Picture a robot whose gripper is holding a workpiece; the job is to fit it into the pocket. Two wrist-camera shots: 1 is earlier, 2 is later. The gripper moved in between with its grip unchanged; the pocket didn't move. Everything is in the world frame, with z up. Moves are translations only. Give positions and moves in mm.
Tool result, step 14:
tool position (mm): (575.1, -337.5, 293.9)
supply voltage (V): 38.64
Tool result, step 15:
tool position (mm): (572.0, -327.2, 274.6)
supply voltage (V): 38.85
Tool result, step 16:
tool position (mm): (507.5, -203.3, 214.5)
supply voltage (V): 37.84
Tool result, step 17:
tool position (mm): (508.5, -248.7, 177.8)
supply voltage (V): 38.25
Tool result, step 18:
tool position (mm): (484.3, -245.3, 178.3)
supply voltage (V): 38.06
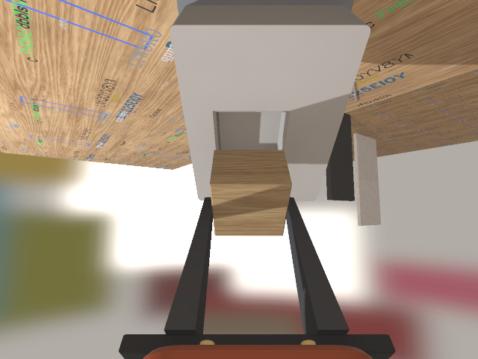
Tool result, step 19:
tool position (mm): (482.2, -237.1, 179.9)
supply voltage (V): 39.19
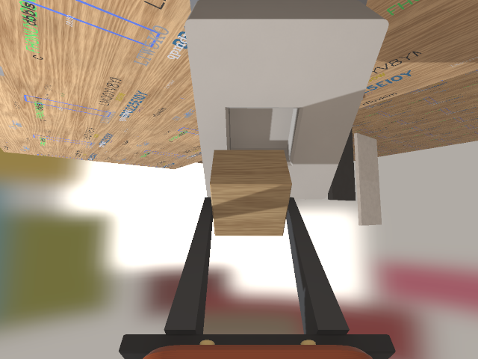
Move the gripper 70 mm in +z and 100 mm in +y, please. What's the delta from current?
(0.0, 100.0, 70.0)
